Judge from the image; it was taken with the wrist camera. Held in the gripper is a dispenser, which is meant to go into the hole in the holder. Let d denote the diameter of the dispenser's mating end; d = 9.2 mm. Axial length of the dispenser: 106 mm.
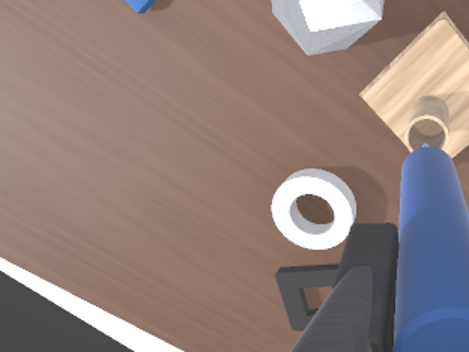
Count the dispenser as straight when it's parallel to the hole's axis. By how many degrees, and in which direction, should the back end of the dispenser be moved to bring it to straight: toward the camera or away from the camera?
2°, away from the camera

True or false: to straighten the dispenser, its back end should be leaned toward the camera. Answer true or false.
false

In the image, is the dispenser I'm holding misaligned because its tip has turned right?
No

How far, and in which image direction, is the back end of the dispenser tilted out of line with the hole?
4° to the right
